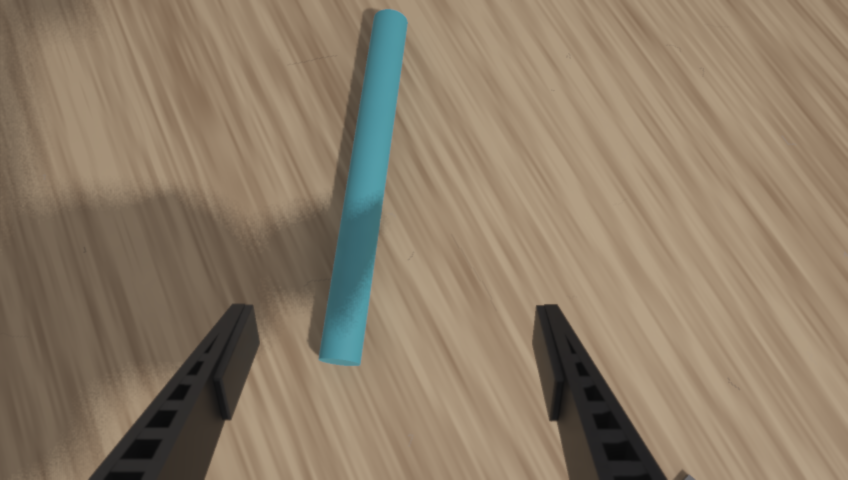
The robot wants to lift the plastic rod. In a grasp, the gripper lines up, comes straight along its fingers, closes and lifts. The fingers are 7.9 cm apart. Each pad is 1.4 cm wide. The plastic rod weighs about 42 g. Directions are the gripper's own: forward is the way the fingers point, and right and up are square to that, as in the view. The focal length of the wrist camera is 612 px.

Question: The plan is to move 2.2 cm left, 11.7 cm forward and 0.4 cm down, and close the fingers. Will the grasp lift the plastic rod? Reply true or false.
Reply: false

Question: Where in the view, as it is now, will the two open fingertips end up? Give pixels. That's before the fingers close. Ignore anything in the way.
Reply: (273, 172) and (446, 172)

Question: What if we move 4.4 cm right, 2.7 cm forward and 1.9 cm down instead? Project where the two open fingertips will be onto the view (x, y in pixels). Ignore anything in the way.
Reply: (414, 320) and (648, 320)

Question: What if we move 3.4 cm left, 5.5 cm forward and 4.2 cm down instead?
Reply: (219, 323) and (418, 324)

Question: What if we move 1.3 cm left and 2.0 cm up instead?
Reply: (200, 265) and (493, 265)

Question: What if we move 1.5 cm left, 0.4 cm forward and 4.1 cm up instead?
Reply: (180, 186) and (485, 185)

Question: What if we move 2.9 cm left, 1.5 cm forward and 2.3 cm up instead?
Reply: (158, 226) and (430, 226)

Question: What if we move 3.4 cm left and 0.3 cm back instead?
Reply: (134, 330) and (413, 330)

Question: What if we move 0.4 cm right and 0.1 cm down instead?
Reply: (270, 325) and (546, 326)
